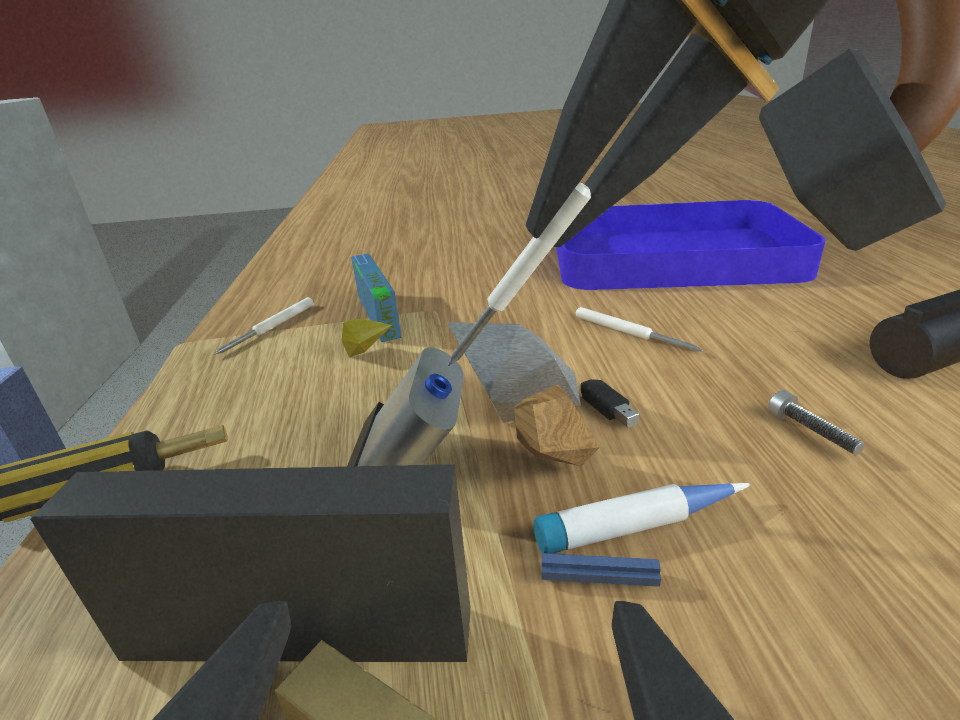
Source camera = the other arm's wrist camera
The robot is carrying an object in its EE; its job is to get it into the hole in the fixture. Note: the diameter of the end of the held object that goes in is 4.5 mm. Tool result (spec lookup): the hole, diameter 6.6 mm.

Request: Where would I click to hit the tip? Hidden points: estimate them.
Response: (448, 365)

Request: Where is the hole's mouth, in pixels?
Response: (441, 382)

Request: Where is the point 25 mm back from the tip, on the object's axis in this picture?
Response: (477, 328)

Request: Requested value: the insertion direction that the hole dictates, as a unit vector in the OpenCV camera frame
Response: [-0.56, 0.71, 0.44]

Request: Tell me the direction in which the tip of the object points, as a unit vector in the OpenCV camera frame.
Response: [-0.54, 0.68, 0.51]

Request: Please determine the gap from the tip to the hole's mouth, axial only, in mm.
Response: 9

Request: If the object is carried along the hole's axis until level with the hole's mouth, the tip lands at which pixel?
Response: (438, 379)

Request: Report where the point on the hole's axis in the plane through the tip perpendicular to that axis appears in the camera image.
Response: (451, 369)

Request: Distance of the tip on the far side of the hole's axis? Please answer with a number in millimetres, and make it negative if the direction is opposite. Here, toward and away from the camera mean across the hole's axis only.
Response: +1

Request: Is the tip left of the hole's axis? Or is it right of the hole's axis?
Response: Left

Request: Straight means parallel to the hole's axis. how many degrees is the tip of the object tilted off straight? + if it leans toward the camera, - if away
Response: -4.5°
